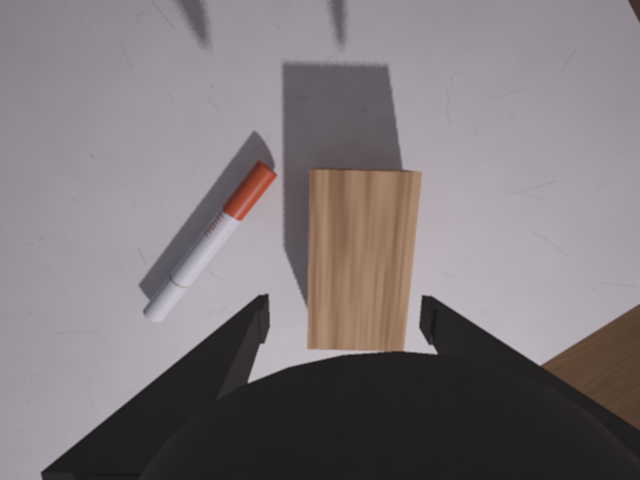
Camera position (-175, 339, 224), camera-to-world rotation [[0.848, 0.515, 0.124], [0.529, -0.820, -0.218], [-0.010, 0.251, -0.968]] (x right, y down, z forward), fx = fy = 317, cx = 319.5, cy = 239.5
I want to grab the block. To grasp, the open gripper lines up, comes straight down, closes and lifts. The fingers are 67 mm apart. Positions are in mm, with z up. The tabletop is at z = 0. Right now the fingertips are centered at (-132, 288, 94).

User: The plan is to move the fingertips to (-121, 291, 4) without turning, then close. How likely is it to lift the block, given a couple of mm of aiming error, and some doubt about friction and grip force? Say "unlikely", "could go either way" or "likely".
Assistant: could go either way

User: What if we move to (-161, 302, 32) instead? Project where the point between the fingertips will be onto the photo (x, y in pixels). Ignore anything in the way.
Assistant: (310, 222)

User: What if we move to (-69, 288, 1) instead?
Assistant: (406, 293)

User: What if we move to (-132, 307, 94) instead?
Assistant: (368, 276)

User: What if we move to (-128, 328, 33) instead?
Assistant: (378, 216)
